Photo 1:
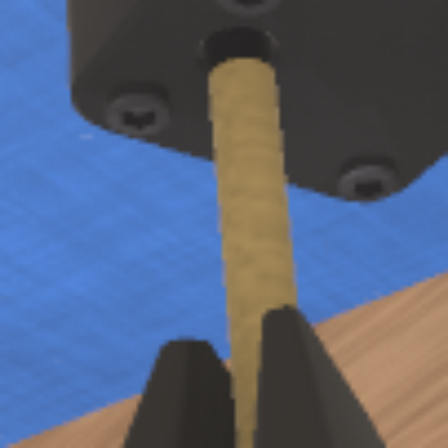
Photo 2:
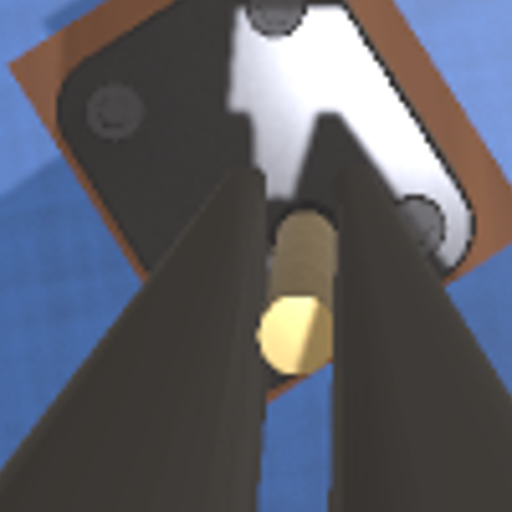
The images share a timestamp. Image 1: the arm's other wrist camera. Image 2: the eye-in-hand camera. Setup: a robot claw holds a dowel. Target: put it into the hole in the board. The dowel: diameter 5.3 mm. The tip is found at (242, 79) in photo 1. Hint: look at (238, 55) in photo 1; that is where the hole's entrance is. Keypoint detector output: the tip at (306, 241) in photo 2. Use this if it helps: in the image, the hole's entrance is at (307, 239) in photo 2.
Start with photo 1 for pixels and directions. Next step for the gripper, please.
It's lined up and straight, so slide it straight in.
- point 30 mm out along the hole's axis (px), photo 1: (268, 395)
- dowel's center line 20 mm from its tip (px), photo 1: (262, 301)
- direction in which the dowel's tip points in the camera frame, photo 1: [-0.09, -0.90, 0.42]
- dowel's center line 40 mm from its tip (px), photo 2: (298, 335)
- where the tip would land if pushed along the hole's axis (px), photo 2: (306, 237)
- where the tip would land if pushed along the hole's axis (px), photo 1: (239, 55)
